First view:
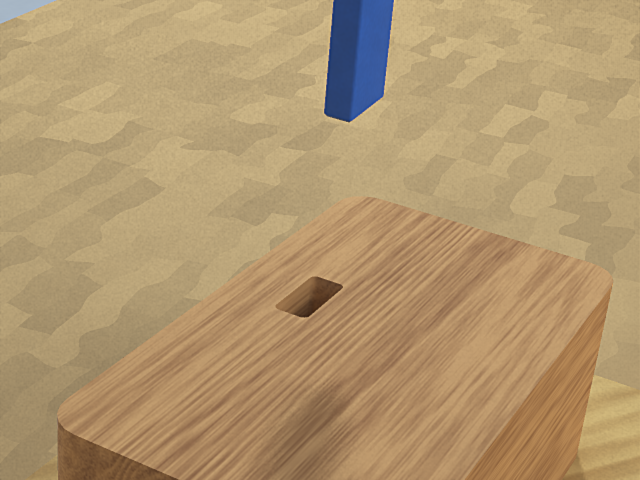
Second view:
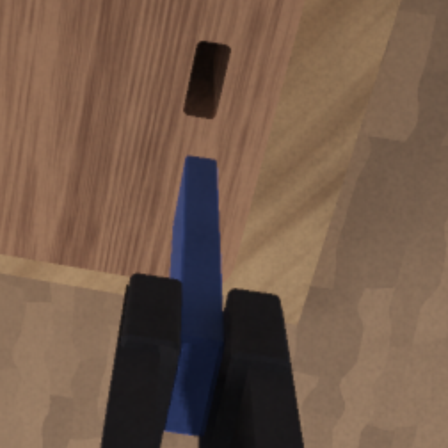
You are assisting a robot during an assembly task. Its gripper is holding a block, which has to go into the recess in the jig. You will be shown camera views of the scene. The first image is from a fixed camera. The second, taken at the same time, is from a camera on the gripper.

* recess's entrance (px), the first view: (309, 296)
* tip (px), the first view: (353, 107)
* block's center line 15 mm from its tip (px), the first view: (361, 32)
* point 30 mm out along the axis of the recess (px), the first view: (322, 154)
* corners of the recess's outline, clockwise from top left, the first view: (272, 307), (313, 275), (345, 285), (306, 319)
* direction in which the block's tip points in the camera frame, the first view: [-0.08, 0.87, 0.49]
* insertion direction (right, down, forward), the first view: [-0.08, 0.89, 0.45]
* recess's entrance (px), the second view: (206, 80)
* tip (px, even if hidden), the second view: (194, 193)
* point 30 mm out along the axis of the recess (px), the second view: (208, 129)
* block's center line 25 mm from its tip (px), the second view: (193, 246)
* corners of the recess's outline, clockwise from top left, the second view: (197, 39), (232, 45), (215, 120), (182, 114)
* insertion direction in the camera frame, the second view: [0.10, -0.57, 0.82]
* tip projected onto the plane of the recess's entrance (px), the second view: (194, 127)
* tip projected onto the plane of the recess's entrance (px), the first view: (337, 276)

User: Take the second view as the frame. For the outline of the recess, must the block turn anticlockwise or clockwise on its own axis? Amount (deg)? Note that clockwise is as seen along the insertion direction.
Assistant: 1.7° clockwise

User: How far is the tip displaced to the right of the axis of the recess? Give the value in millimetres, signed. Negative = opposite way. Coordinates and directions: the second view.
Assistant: -2.9

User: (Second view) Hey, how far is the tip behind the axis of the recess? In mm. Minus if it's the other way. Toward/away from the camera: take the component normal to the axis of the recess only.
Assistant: +9.9

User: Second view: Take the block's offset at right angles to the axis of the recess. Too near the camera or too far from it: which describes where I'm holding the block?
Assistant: Too far from it.

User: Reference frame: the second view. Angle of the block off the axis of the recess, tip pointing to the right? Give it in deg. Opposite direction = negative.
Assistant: +0.4

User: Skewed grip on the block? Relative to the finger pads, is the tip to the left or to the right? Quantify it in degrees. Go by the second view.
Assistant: 0.0°

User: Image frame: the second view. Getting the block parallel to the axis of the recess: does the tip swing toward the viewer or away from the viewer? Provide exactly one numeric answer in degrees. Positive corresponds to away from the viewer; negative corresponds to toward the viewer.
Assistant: -2.8

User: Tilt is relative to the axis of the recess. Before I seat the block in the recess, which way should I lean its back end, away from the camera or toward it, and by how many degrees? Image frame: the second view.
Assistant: Away from the camera, by 2.8 degrees.

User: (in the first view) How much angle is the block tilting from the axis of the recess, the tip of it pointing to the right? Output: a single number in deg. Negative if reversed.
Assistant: +0.2
